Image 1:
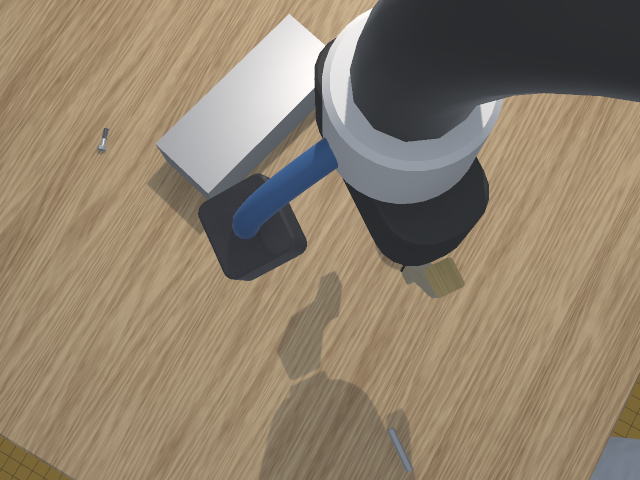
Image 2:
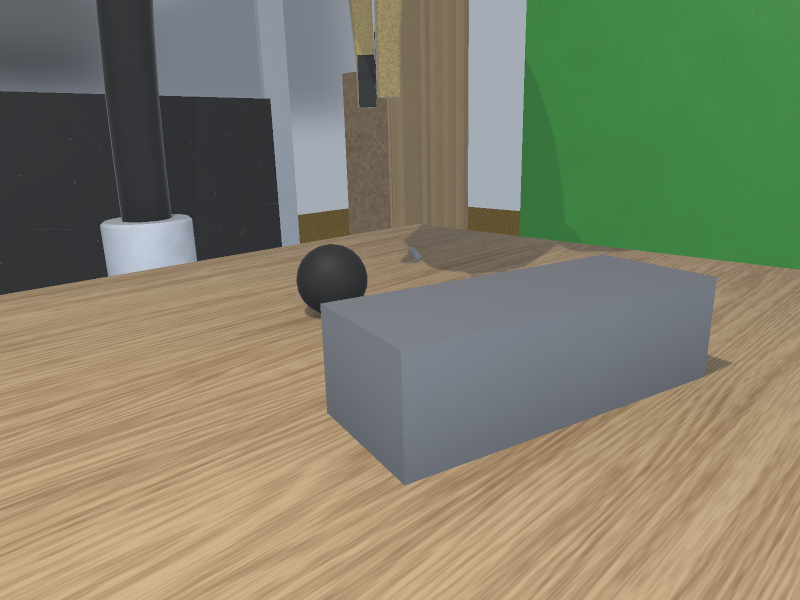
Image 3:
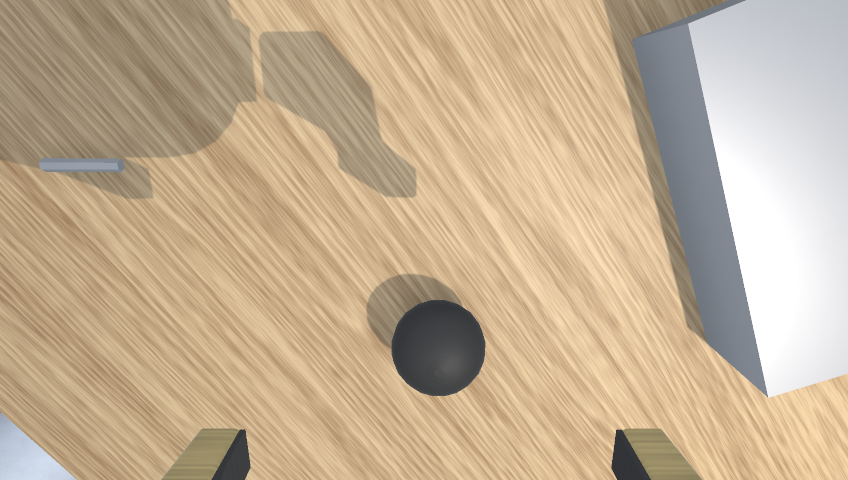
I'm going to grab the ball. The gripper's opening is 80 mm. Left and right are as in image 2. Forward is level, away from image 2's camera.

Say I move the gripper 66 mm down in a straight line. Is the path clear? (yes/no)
yes
